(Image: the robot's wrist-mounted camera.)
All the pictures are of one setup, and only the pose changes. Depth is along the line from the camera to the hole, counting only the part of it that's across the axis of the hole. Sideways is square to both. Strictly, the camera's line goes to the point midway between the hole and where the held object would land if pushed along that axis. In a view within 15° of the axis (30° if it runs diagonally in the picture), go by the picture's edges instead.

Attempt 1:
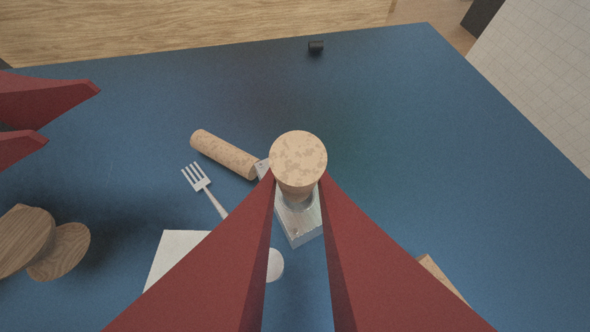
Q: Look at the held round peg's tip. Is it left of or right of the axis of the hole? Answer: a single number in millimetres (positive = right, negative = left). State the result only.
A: -1
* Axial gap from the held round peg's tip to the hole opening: 11 mm

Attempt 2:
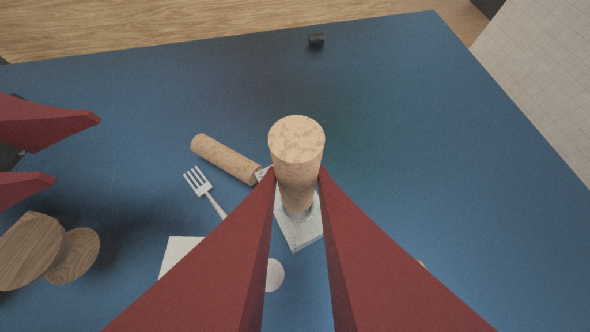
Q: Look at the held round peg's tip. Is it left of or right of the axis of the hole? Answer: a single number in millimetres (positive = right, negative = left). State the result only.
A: 0
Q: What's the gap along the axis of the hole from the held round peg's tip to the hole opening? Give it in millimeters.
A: Can't tell exactly at this size: roughly 3 to 24 mm. A closer look would settle it.

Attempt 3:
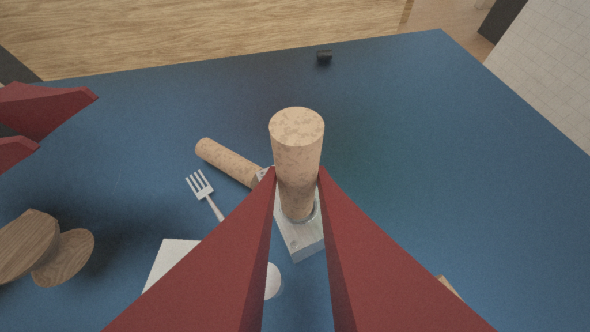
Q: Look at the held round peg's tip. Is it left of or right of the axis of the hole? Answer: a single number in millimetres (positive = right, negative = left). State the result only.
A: -1
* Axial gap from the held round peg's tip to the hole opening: 7 mm

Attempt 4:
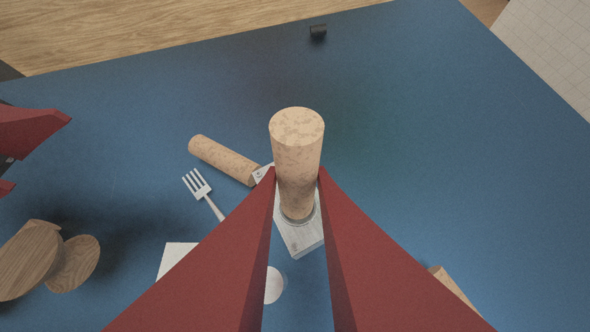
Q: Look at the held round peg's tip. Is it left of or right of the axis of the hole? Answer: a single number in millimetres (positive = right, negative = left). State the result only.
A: 0
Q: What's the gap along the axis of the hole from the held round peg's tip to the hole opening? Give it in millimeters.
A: Can't tell exactly at this size: roughly 0 to 8 mm. A closer look would settle it.

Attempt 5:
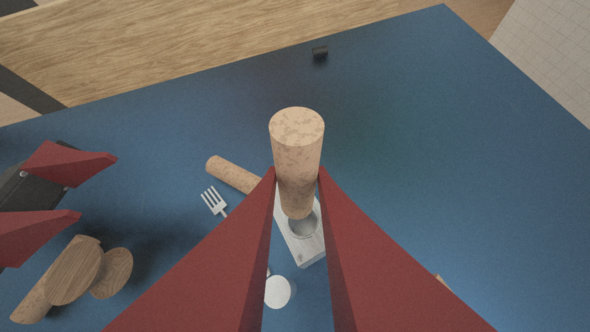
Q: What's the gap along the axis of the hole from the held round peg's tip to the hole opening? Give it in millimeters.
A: Can't tell exactly at this size: roughly 14 to 35 mm. A closer look would settle it.

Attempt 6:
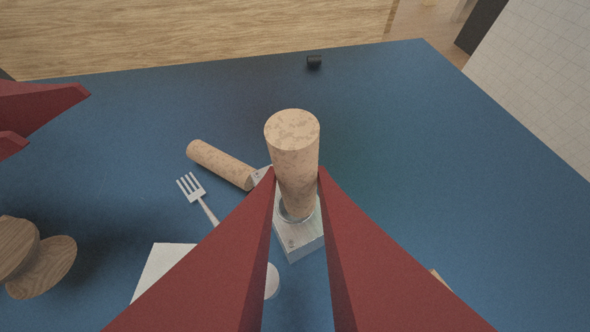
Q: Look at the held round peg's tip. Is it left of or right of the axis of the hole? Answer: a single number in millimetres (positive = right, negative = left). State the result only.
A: 4
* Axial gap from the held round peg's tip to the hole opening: 8 mm

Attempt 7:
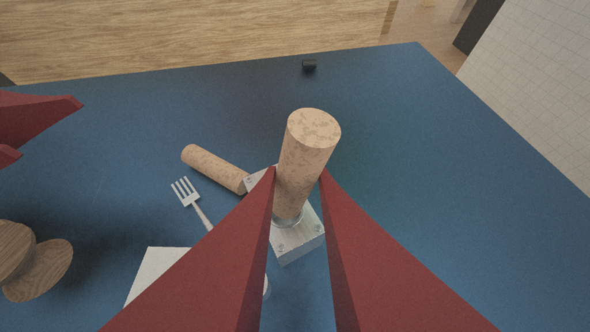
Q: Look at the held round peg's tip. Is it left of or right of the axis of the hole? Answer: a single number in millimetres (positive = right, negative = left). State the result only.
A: 1
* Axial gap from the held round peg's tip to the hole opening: 15 mm

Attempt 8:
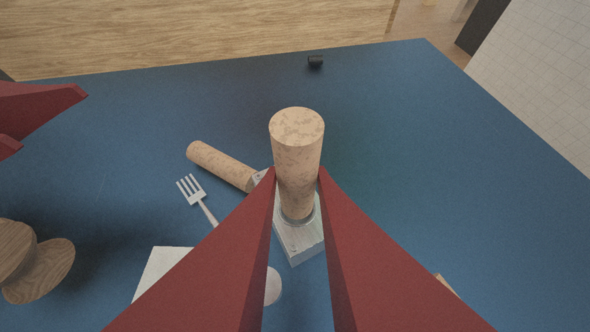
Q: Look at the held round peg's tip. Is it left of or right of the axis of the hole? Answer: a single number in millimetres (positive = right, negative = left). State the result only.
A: 0
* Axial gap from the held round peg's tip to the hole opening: 6 mm
